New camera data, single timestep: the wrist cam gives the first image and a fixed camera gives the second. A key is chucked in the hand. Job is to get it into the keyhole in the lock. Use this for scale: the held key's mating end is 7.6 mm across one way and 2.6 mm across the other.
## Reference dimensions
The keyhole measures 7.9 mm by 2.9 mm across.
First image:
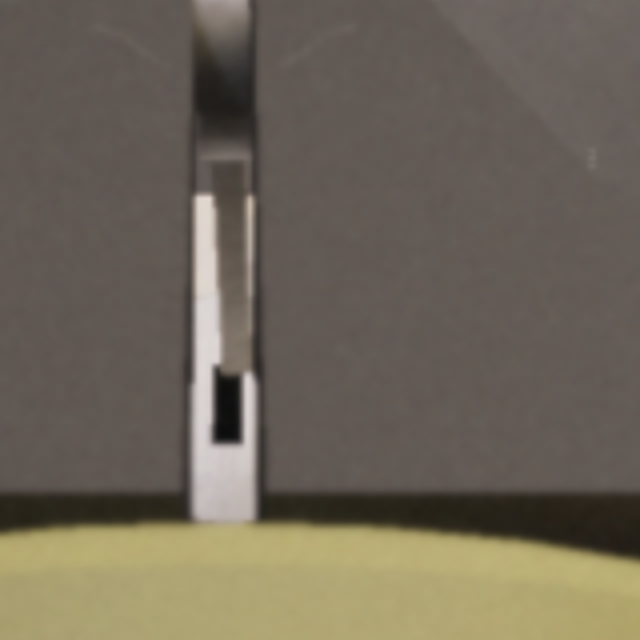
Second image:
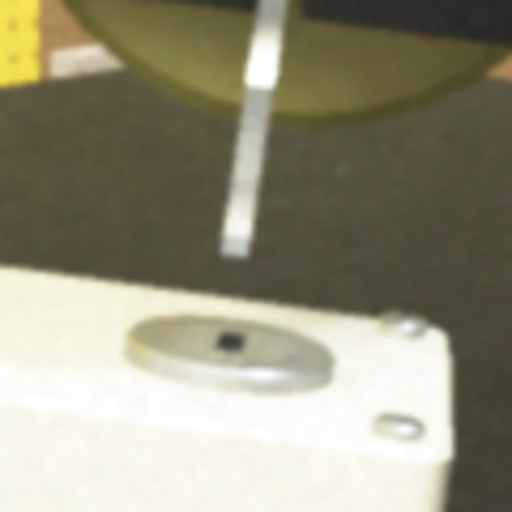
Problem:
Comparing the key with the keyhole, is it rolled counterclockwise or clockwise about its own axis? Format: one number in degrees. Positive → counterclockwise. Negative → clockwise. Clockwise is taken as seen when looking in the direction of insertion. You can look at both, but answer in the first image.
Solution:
1

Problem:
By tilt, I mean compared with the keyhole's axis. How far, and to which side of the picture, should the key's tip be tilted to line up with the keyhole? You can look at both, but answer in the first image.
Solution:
2° to the left

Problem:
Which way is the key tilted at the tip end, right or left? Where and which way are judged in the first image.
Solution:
Right

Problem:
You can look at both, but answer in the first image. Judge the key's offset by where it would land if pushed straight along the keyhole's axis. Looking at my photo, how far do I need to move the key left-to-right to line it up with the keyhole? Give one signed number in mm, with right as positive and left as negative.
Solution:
-0.8 mm

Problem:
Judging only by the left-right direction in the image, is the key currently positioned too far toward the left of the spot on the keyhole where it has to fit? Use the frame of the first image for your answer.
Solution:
No

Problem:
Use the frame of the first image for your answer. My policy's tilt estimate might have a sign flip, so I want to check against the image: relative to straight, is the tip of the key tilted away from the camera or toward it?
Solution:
The tip is tilted toward the camera.

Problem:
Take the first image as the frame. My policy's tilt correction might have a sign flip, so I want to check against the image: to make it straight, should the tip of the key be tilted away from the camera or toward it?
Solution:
The tip should be tilted away from the camera.
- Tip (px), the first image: (237, 357)
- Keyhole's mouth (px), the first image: (227, 404)
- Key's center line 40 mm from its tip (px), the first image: (225, 28)
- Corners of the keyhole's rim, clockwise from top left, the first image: (212, 363), (244, 364), (243, 446), (210, 446)
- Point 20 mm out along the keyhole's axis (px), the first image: (227, 302)
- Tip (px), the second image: (235, 251)
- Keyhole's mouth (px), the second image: (231, 342)
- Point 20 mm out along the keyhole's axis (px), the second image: (255, 156)
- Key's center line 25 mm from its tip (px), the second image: (270, 21)
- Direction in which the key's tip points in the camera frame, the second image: [-0.14, 0.89, 0.44]
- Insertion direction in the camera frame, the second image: [-0.12, 0.95, 0.29]
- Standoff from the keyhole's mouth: 9.8 mm
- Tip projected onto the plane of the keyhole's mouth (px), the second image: (223, 341)
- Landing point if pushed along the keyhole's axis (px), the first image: (236, 404)
